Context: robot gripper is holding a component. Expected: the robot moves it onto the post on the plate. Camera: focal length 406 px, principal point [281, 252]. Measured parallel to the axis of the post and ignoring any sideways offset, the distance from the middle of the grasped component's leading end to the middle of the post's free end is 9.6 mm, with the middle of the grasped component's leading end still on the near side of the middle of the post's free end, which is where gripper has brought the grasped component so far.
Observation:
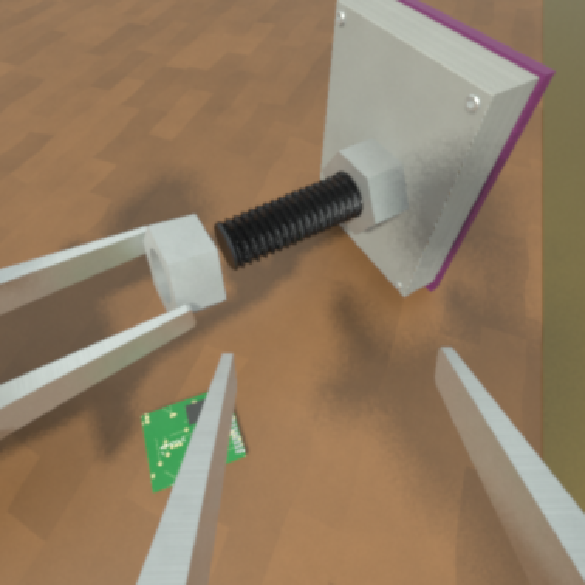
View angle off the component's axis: 74.0 degrees
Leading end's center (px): [205, 261]

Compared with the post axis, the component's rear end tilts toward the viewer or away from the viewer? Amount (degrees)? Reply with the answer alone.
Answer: Toward, 8.5 degrees

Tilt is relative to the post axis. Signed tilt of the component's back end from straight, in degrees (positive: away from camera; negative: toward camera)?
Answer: -8.5°
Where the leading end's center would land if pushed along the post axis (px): [225, 253]

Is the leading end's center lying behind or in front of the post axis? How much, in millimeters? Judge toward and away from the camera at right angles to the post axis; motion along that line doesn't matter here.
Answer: Hard to tell from this view: probably between 2.0 mm in front and 13.0 mm behind. A closer look or another angle would help.
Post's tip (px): [224, 247]

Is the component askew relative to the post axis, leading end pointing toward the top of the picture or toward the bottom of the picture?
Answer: Down

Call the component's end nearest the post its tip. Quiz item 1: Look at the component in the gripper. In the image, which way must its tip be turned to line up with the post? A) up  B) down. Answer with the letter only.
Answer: A
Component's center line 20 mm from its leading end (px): [161, 275]
